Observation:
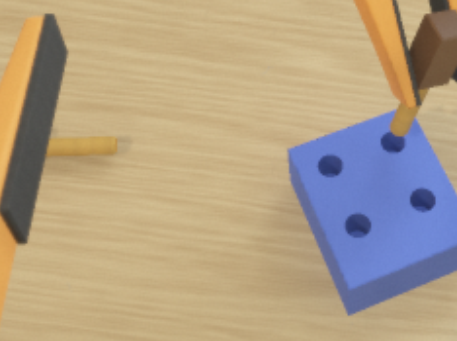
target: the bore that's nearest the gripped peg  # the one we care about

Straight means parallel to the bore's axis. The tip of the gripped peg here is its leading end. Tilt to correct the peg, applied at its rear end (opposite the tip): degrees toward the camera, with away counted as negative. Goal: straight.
9.5°

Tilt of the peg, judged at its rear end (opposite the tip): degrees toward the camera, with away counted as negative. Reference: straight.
-9.5°

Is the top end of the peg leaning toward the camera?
No

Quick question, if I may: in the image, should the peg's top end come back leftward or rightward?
It should come back 12.8° leftward.

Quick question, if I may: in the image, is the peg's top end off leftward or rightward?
It is off 12.8° rightward.

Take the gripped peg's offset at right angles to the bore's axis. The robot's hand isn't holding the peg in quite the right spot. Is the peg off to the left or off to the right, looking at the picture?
It's off to the right.

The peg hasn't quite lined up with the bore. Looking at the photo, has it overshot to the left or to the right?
It has overshot to the right.

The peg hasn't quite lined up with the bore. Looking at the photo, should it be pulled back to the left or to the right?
It should be pulled back to the left.
